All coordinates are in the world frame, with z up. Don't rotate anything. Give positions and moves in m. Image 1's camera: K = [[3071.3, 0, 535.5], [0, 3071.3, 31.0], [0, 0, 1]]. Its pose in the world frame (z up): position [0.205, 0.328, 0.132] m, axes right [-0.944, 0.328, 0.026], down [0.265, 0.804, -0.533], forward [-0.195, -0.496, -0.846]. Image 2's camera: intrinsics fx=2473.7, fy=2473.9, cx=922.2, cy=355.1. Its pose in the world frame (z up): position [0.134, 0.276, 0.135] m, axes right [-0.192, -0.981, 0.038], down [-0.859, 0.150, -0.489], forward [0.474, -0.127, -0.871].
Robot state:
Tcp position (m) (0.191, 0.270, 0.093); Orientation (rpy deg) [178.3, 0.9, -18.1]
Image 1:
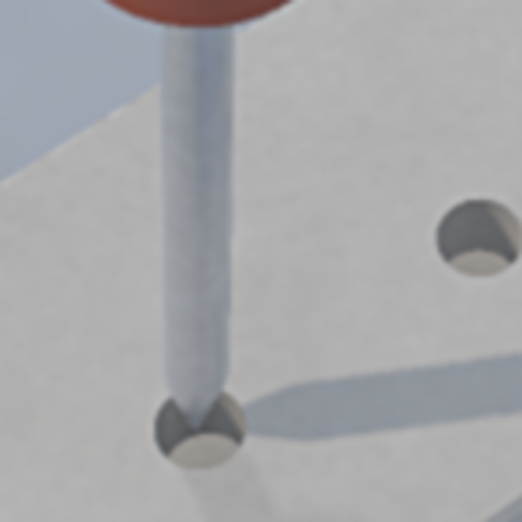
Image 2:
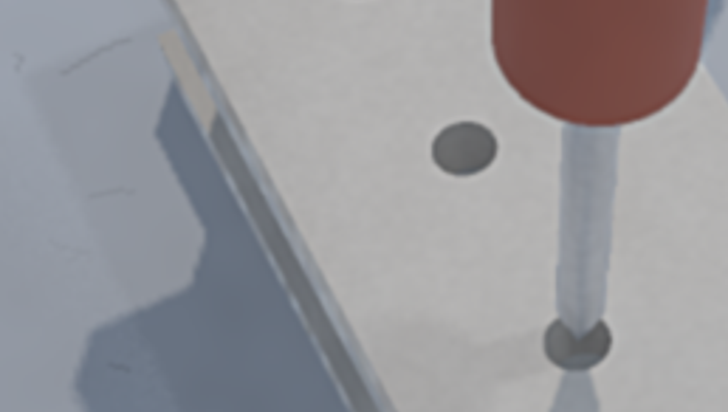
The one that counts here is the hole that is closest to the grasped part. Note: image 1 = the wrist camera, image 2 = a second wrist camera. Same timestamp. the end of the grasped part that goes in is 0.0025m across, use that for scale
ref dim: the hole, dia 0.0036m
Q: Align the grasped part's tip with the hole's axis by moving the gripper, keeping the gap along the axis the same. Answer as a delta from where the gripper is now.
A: (0.000, 0.000, 0.000)
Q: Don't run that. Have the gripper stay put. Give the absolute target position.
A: (0.191, 0.270, 0.093)
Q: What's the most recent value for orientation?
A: [178.3, 0.9, -18.1]
